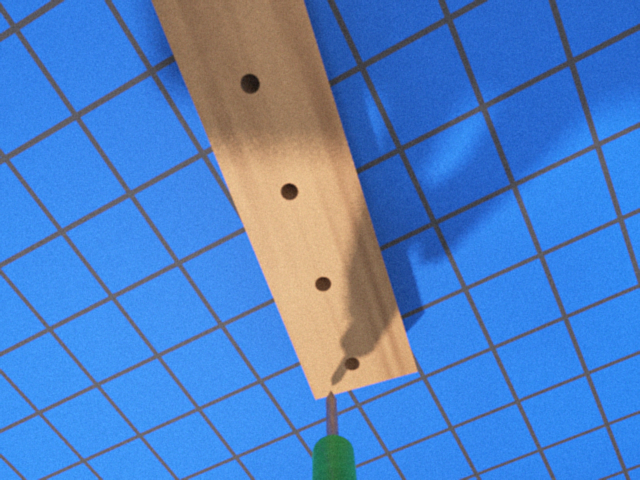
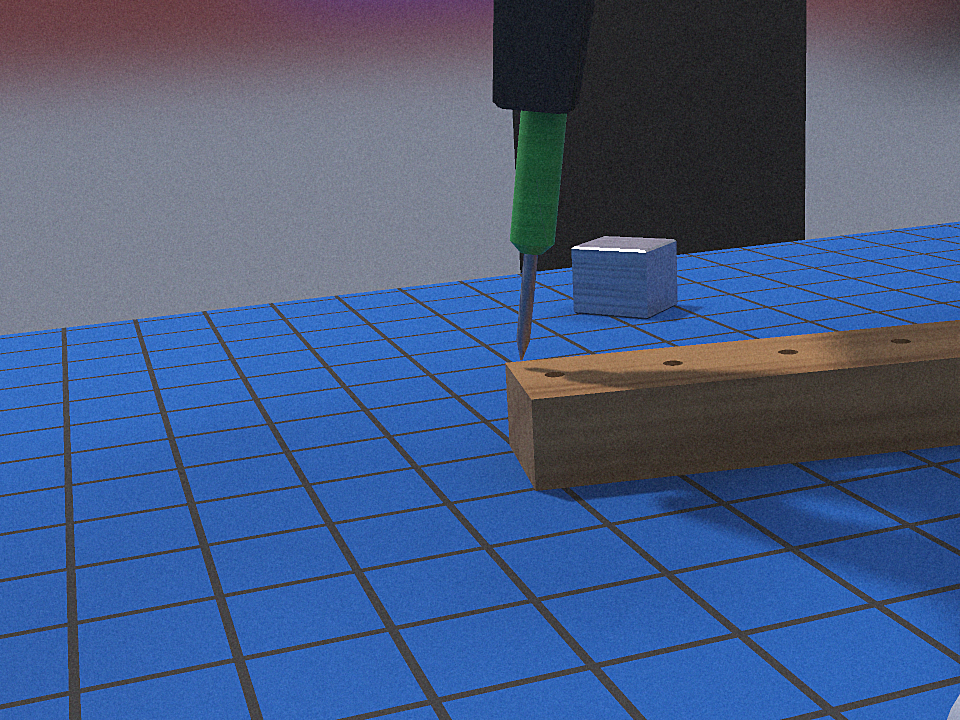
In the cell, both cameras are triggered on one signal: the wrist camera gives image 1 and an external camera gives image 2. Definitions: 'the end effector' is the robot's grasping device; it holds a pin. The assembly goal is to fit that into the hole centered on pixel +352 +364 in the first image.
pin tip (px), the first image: (330, 391)
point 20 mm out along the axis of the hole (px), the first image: (359, 423)
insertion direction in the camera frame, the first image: [-0.01, -0.36, 0.93]
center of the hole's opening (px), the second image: (554, 374)
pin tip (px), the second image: (521, 360)
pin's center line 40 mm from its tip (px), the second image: (540, 149)
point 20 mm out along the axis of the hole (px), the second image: (550, 268)
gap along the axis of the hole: 1 mm
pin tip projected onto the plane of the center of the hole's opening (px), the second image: (521, 367)
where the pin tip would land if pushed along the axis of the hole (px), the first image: (330, 387)
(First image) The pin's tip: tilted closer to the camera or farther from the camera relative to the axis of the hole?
farther
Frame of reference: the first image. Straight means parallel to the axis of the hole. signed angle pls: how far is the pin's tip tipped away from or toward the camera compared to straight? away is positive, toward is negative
+8°
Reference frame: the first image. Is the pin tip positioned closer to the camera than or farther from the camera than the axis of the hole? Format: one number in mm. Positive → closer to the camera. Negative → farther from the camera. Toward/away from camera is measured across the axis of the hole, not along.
-6
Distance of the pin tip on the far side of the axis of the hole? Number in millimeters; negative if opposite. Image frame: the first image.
+6
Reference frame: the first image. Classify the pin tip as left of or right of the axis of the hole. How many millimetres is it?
left, 6 mm
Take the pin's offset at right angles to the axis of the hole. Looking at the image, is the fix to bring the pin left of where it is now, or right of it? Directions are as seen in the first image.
The fix is to bring it right.
